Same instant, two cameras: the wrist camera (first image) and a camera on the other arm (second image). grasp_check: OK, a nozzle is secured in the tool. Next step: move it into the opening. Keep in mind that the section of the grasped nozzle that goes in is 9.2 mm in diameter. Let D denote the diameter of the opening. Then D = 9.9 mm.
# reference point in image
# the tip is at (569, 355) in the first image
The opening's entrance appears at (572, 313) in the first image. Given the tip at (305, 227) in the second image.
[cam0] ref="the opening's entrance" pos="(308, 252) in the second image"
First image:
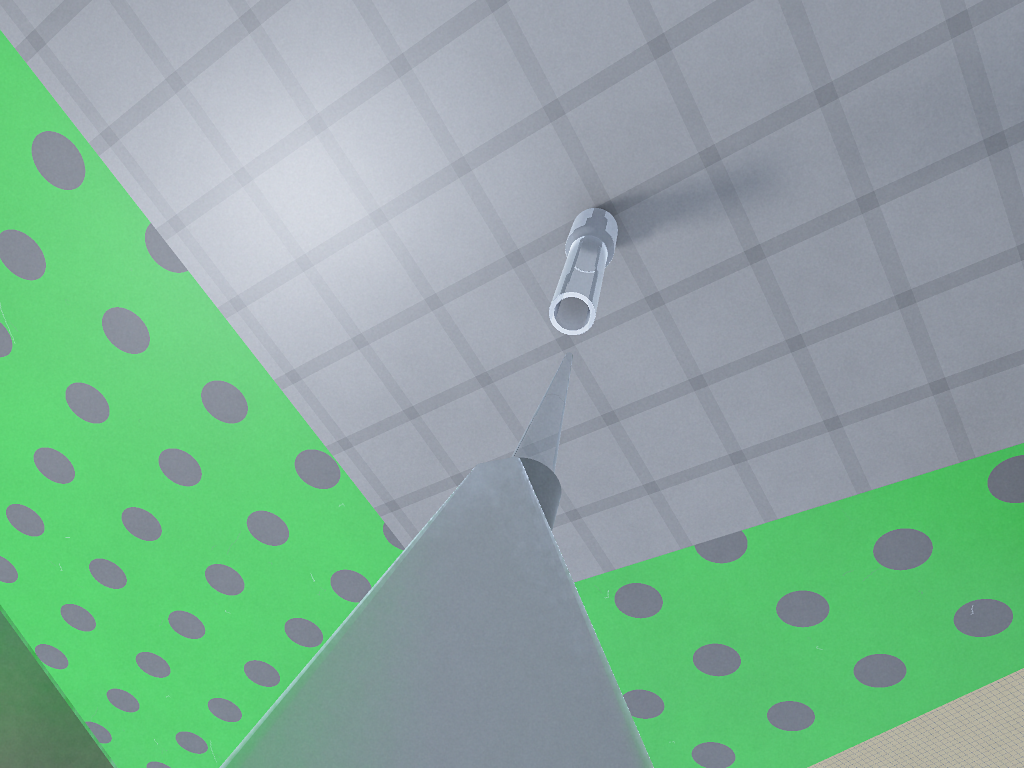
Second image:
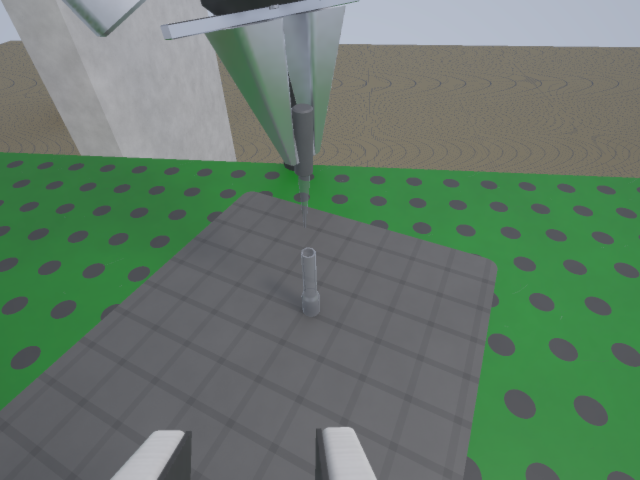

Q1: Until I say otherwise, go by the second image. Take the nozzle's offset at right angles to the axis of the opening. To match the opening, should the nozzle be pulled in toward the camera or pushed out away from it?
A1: Pulled in

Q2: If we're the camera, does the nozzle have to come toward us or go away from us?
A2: toward us

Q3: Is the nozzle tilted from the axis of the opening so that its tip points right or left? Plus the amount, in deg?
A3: Left, 1 degree

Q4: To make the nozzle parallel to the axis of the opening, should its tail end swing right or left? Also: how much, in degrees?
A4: Left, 1 degree

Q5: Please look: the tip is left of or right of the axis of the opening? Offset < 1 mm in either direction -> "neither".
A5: Left

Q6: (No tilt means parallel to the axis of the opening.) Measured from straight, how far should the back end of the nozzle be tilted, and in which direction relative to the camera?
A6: 2°, away from the camera

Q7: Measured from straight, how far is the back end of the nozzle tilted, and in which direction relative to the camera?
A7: 2°, toward the camera
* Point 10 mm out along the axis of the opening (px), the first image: (567, 328)
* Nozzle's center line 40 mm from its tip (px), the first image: (537, 449)
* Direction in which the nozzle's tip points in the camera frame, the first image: [0.21, -0.48, 0.85]
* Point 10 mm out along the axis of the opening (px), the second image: (307, 243)
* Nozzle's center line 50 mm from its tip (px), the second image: (303, 173)
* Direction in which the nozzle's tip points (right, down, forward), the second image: [-0.01, 0.72, 0.69]
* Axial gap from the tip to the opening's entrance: 27 mm
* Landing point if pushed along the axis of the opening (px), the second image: (306, 251)
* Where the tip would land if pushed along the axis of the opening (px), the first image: (580, 312)
